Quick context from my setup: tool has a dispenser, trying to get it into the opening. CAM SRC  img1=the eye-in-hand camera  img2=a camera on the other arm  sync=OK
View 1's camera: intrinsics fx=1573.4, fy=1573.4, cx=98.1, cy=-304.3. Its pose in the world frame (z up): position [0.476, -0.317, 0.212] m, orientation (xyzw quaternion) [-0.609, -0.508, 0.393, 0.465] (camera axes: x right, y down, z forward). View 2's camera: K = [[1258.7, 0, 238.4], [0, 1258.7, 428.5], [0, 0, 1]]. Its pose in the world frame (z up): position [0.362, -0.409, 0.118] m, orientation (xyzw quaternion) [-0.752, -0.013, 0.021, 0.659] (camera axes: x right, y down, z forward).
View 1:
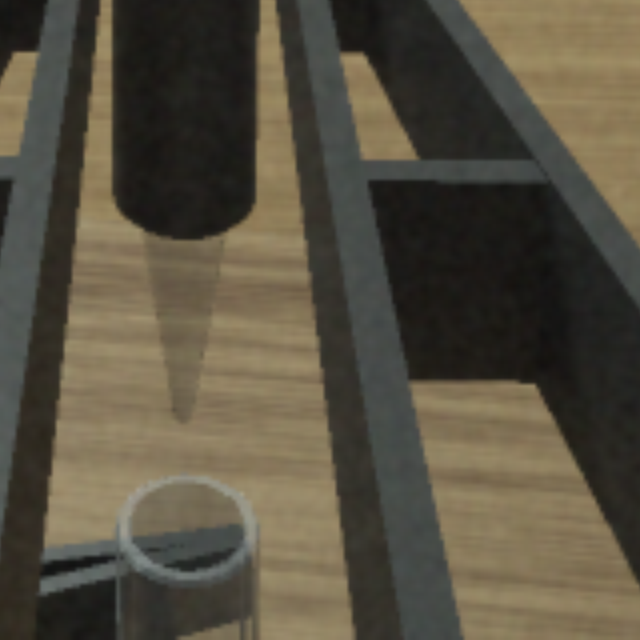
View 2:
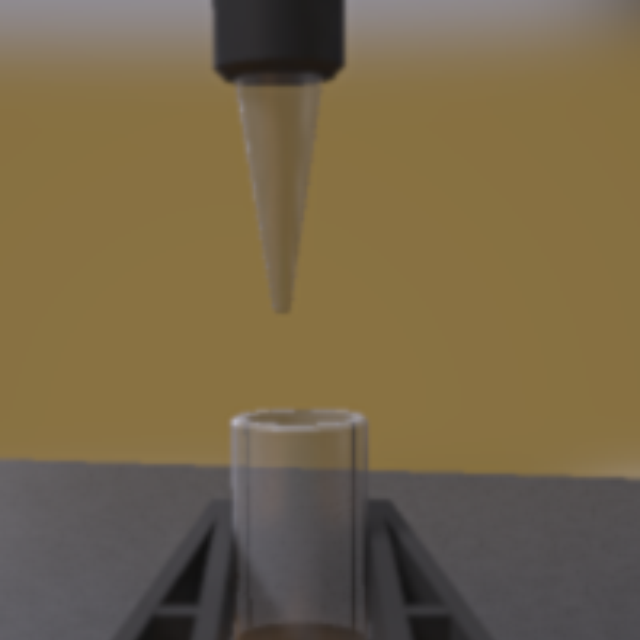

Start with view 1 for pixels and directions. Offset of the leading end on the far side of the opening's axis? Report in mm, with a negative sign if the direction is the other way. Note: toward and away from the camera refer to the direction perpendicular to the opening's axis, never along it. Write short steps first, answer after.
View 1: leading end at x=182, y=417, opening at x=187, y=525
View 2: leading end at x=281, y=311, opening at x=299, y=417
Let g be the gap along the axis, d the offset away from view 1's camera, and s the offset to the right in view 1
s ≈ -0.3 mm
In view 1 it looks 8.5 mm out along the axis: 0.73 g + 0.68 d = 8.5
In view 2 it looks -1.6 mm across the axis (right is positive): -0.98 d + 0.22 s = -1.6
Solving: g = 10.2 mm, d = 1.6 mm
So: 1.6
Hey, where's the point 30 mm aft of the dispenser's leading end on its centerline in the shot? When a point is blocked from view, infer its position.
x=184, y=114
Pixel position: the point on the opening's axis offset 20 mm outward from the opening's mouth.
x=185, y=333
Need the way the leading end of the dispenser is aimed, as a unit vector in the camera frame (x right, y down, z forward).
[0.01, 0.97, 0.26]
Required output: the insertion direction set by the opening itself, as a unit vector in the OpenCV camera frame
[0.02, 0.96, 0.26]
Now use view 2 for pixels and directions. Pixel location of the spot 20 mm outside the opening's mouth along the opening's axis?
x=298, y=205
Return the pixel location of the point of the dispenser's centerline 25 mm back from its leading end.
x=278, y=38
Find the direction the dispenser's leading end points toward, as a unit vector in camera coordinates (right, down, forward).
[0.02, 0.99, 0.13]
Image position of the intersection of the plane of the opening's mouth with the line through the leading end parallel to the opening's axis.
x=283, y=417
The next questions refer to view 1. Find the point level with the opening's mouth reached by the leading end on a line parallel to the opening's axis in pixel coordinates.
x=184, y=511
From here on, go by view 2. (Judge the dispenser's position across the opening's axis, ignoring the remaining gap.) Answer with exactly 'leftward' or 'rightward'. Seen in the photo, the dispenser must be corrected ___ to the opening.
rightward
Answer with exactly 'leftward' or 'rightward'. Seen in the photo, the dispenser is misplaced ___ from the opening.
leftward
